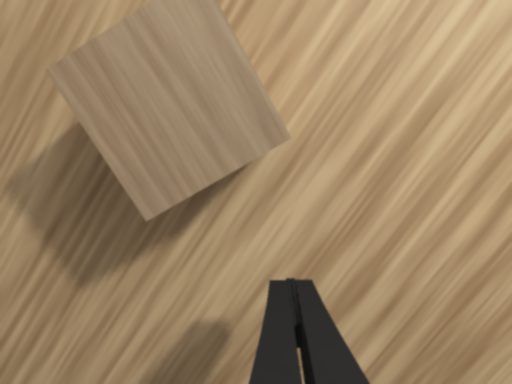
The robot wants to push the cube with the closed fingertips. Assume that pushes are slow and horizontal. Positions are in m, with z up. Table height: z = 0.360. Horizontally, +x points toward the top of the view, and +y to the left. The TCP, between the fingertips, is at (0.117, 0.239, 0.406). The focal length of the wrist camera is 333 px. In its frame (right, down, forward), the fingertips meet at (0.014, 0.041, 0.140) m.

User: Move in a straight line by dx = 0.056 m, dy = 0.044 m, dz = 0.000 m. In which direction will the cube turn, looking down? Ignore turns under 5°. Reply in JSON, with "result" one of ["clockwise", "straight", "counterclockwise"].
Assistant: {"result": "clockwise"}
